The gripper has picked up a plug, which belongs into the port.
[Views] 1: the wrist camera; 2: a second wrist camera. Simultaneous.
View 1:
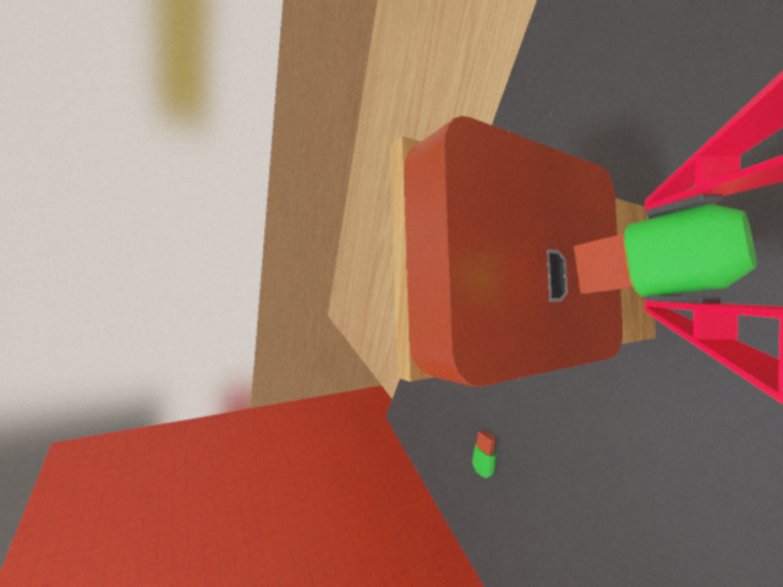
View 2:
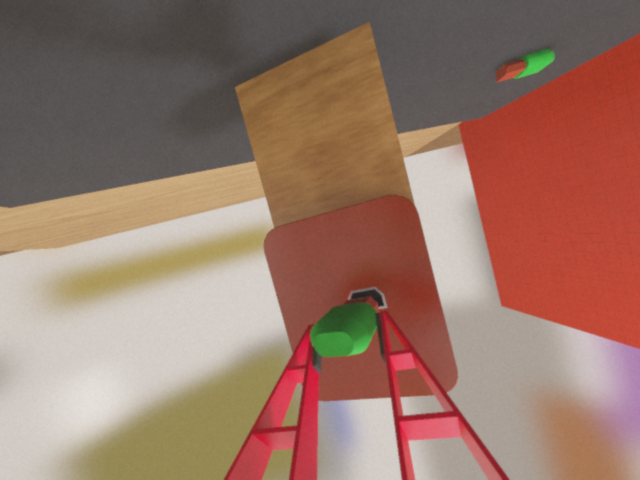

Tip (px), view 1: [583, 270]
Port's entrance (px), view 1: [557, 275]
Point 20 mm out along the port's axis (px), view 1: [614, 270]
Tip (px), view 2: [361, 306]
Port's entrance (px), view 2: [365, 299]
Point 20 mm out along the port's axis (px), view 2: [360, 314]
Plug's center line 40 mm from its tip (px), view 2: [334, 342]
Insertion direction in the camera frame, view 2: [0.28, -0.13, 0.95]
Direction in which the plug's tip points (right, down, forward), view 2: [0.37, -0.10, 0.92]
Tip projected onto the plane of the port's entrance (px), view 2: [363, 300]
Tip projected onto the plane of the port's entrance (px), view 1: [557, 272]
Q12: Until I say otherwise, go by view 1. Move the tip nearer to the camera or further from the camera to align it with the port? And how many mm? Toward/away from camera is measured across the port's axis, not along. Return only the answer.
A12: Nearer, 0.1 mm
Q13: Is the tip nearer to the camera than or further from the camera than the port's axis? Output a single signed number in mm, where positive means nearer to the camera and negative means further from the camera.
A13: -0.1
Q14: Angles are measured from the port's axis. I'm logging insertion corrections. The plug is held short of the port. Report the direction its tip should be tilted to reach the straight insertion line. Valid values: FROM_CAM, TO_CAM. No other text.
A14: FROM_CAM
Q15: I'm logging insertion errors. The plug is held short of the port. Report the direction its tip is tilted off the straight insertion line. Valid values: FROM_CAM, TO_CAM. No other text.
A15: TO_CAM
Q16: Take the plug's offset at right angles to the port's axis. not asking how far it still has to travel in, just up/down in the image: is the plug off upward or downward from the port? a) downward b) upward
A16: b
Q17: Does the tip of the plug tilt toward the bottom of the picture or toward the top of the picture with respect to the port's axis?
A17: Down
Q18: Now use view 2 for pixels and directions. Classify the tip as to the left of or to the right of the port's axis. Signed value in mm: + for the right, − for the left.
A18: -0.9
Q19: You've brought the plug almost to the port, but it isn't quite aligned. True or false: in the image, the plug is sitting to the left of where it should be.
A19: True
